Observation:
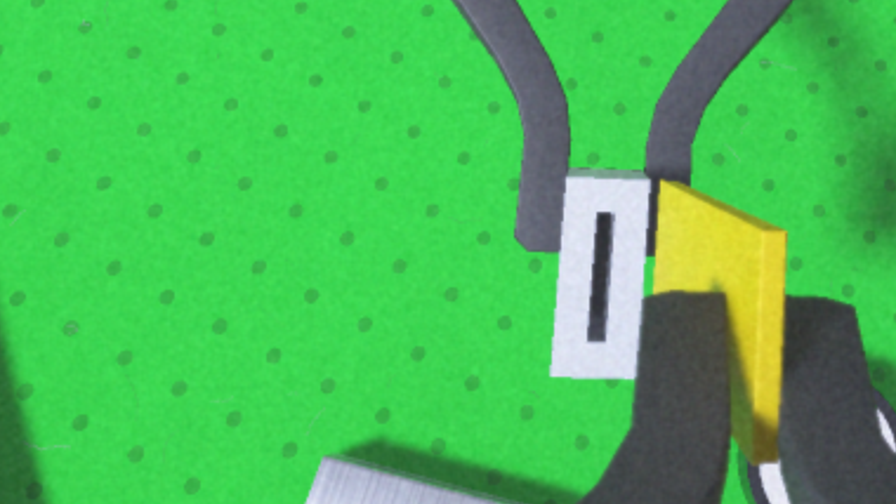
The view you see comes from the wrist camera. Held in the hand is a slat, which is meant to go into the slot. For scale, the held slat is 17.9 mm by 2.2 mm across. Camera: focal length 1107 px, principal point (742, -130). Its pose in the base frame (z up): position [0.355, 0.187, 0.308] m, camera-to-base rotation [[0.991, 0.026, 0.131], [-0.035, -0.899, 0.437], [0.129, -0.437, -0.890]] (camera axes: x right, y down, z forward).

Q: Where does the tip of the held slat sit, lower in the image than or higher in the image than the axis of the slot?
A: Higher
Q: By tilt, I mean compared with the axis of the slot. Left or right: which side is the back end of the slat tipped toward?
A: Right
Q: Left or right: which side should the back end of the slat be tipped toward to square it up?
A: Left
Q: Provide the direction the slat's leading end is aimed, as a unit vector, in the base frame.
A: [-0.08, 0.25, -0.97]
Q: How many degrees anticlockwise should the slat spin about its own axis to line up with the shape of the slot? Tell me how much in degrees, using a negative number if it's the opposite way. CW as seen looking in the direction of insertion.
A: 0.0
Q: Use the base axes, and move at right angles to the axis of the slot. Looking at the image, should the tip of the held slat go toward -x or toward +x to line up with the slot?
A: -x
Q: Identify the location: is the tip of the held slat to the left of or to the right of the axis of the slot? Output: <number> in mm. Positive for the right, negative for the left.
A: 8
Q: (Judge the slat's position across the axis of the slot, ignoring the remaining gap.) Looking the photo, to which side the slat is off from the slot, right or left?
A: Right
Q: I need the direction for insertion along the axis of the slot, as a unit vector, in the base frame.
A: [0.00, 0.25, -0.97]
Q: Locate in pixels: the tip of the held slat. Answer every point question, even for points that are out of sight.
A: (663, 250)
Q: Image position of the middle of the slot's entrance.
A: (601, 276)
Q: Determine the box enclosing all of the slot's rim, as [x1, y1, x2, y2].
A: [586, 211, 615, 342]
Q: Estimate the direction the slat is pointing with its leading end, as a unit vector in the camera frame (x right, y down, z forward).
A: [-0.21, 0.20, 0.96]
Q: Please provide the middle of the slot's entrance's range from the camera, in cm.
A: 17.8 cm
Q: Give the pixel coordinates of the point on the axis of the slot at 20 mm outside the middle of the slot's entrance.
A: (602, 300)
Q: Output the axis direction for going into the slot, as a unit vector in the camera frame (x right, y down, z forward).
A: [-0.13, 0.20, 0.97]
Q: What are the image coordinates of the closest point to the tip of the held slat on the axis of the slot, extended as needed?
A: (602, 301)
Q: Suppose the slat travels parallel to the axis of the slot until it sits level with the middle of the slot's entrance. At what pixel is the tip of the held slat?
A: (654, 231)
